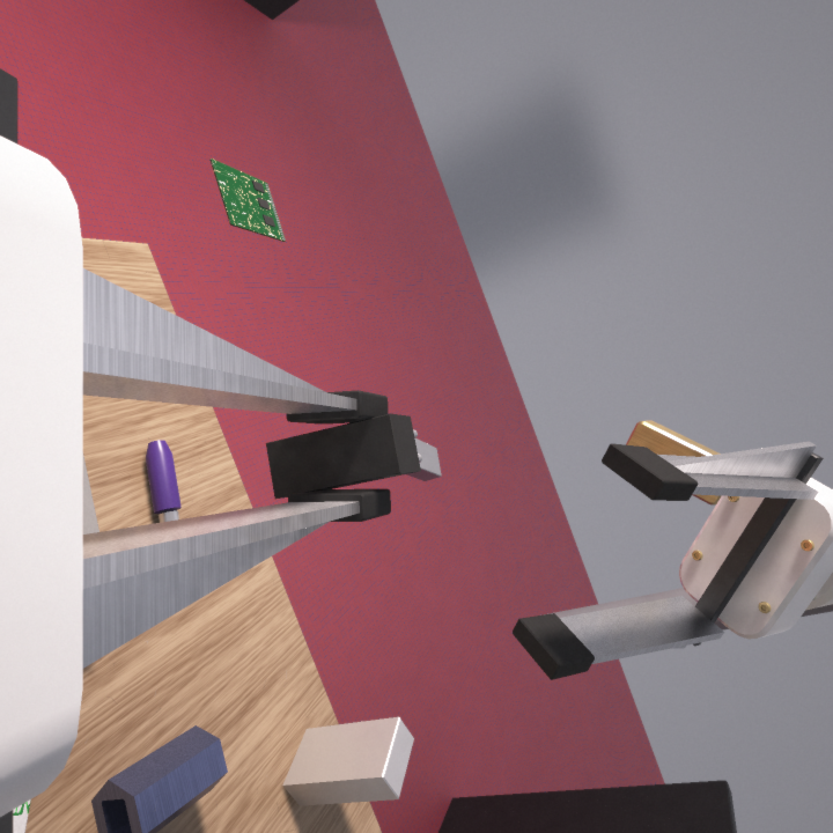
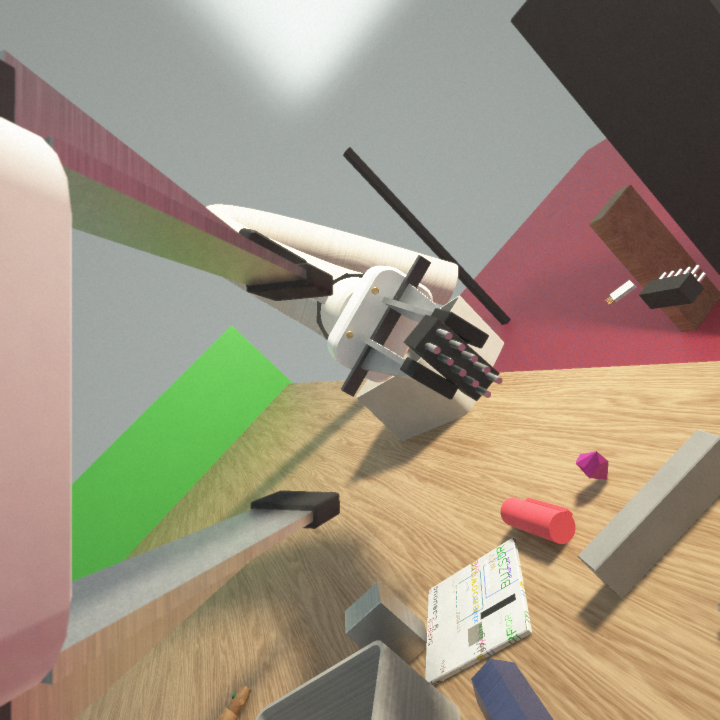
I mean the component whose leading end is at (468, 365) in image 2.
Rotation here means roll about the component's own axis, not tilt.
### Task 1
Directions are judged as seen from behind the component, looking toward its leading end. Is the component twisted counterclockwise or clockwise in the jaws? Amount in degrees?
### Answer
10° counterclockwise
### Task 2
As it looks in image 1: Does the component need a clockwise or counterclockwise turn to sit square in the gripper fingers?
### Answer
Clockwise
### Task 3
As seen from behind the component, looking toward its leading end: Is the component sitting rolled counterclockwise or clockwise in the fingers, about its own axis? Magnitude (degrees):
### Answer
10° counterclockwise
